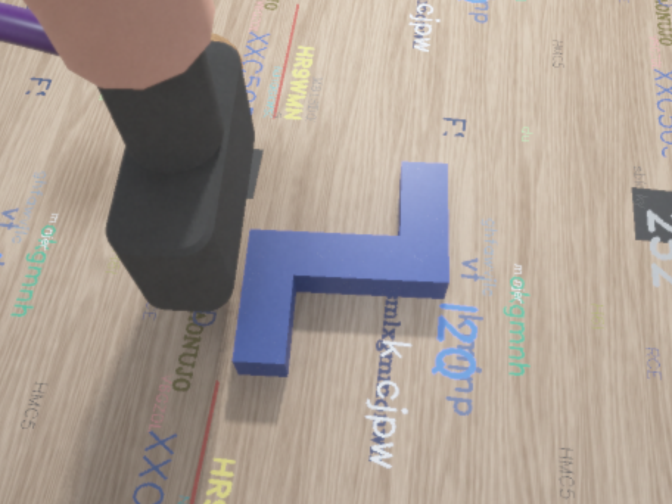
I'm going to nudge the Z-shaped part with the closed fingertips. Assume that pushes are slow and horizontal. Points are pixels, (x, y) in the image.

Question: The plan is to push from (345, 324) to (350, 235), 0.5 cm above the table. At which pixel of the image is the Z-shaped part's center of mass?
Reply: (347, 264)

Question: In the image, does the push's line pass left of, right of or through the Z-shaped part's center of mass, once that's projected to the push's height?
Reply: Through it

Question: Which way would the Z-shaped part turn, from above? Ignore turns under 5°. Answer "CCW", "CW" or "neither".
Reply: neither
